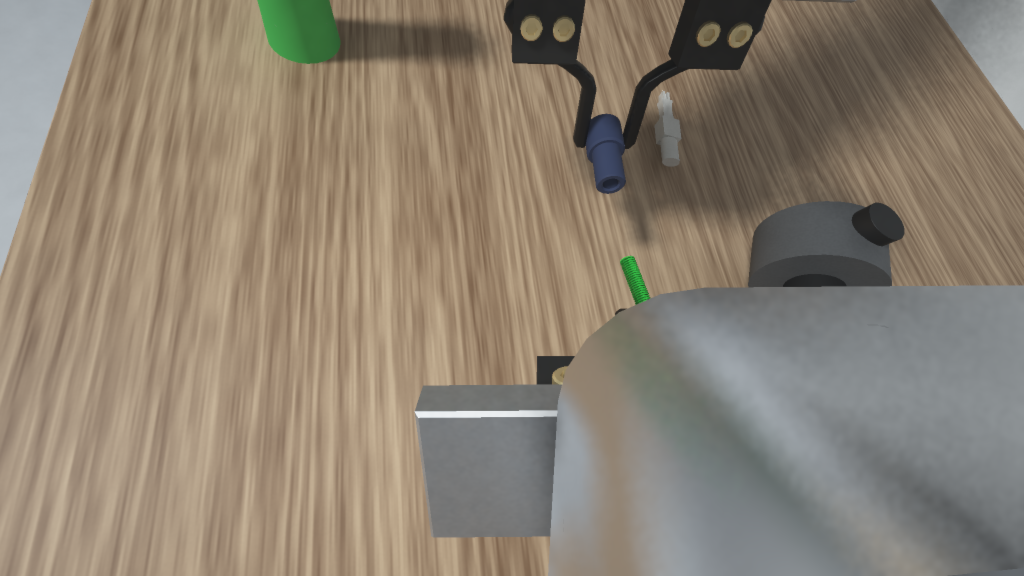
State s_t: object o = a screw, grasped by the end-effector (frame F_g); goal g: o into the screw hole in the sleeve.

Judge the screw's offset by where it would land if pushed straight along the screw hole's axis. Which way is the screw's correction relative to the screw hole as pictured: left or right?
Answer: Left
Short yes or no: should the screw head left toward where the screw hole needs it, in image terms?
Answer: Yes
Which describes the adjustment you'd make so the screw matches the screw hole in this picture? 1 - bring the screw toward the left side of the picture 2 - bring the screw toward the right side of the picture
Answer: 1
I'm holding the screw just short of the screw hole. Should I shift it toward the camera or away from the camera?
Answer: I should shift it away from the camera.
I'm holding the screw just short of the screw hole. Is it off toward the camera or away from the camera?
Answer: It's off toward the camera.
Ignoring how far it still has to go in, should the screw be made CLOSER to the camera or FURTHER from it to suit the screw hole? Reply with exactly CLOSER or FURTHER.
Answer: FURTHER
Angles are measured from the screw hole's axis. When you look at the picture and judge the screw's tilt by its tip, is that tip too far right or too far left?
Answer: The tip is too far left.
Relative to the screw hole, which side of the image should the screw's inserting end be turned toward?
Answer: Right
